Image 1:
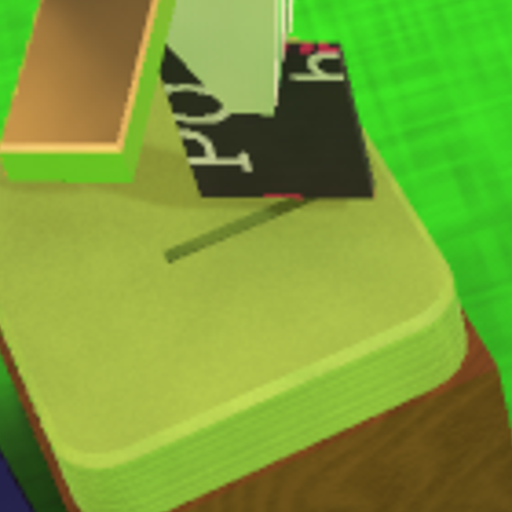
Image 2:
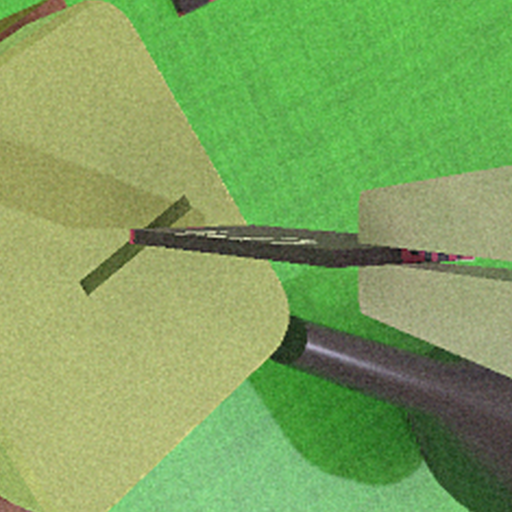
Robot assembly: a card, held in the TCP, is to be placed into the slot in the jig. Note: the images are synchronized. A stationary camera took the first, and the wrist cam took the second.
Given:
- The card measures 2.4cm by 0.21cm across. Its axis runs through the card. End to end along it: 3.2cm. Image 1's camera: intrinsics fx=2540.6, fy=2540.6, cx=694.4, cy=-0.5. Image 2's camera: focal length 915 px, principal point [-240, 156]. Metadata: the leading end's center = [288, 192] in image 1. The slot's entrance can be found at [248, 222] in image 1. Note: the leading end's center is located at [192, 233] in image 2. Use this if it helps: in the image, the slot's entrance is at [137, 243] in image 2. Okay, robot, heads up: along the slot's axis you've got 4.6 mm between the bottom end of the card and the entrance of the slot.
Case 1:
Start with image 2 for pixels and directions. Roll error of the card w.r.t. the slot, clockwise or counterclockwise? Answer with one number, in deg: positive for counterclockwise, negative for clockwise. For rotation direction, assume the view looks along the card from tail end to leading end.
-31
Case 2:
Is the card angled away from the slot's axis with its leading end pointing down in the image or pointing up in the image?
Up
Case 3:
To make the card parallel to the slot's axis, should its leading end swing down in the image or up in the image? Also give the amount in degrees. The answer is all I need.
Down, 6°
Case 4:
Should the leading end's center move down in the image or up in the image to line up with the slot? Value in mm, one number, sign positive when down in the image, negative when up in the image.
1
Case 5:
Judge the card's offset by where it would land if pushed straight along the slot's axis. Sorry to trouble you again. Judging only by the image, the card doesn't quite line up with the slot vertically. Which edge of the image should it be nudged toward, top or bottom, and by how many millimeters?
Bottom, 1 mm
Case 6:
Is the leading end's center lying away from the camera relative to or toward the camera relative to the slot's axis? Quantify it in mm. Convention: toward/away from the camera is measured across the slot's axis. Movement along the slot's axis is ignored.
Away, 6 mm
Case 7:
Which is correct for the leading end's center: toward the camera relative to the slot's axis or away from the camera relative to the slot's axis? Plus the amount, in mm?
Away, 6 mm
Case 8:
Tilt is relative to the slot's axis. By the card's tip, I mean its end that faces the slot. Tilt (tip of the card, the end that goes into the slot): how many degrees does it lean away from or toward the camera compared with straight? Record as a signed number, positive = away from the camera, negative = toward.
-2°
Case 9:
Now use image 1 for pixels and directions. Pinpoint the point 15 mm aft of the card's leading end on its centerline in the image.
[269, 127]
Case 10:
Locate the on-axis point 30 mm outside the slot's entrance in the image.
[203, 70]
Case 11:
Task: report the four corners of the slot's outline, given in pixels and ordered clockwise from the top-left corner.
[162, 251], [326, 181], [333, 192], [168, 263]
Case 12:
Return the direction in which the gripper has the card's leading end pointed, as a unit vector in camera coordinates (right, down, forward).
[0.05, 0.64, 0.77]
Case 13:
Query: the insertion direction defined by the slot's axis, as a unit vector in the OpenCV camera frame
[0.07, 0.72, 0.69]
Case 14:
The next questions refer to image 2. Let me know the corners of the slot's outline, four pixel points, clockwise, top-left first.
[78, 282], [184, 194], [192, 207], [87, 296]
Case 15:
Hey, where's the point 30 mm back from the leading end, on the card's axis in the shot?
[391, 253]
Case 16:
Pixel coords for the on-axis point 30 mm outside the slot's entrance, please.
[310, 239]
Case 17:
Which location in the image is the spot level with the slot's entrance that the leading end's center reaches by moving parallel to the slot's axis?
[170, 234]
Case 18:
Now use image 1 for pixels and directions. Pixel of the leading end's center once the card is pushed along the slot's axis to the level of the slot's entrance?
[294, 215]
